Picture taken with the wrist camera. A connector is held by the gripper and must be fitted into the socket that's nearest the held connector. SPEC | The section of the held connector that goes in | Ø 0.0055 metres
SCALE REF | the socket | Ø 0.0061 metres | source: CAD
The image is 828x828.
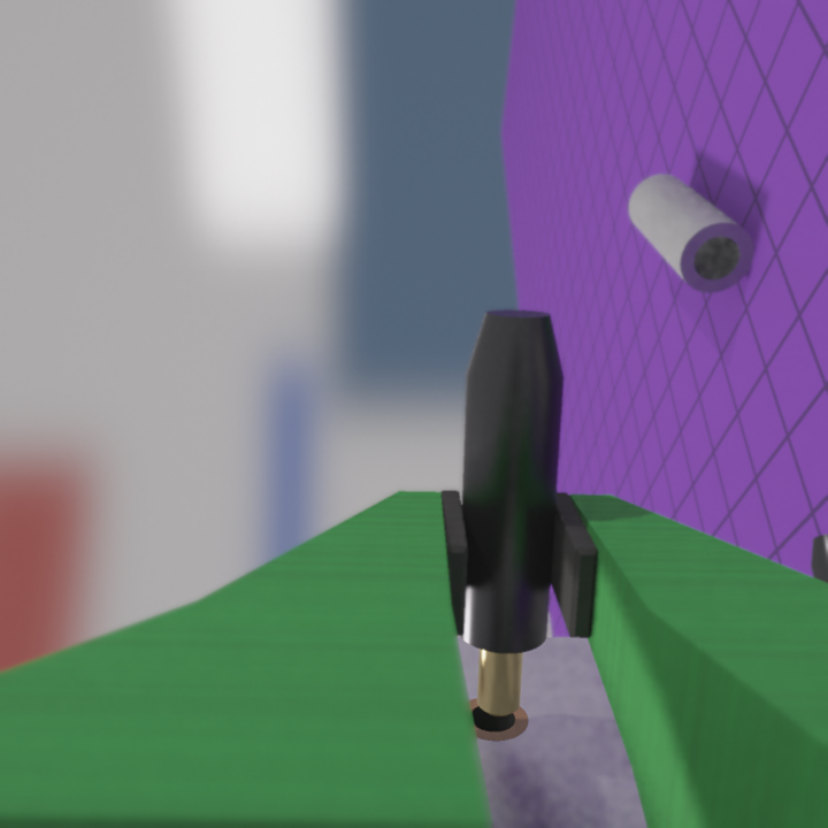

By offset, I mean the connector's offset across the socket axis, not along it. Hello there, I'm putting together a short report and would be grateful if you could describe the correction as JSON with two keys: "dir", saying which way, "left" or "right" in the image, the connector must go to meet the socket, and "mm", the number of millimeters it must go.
{"dir": "left", "mm": 0.7}
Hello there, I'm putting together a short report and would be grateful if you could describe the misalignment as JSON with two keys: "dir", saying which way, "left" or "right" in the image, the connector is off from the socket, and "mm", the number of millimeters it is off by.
{"dir": "right", "mm": 0.7}
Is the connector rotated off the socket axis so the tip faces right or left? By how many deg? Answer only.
Left, 1°
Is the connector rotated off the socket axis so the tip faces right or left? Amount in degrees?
Left, 1°
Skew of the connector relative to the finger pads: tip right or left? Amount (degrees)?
0°
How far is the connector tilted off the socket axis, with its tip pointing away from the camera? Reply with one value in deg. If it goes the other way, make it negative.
1
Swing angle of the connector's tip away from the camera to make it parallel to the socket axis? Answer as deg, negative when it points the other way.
-1
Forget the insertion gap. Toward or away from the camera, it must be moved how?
Away from the camera
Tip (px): (498, 707)
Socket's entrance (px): (492, 717)
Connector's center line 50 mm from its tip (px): (517, 314)
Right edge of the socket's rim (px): (515, 719)
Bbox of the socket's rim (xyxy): [469, 704, 515, 732]
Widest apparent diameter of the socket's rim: 46 px
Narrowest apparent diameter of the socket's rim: 28 px
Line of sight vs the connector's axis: 55°
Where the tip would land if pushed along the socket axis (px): (497, 735)
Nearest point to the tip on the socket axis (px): (493, 690)
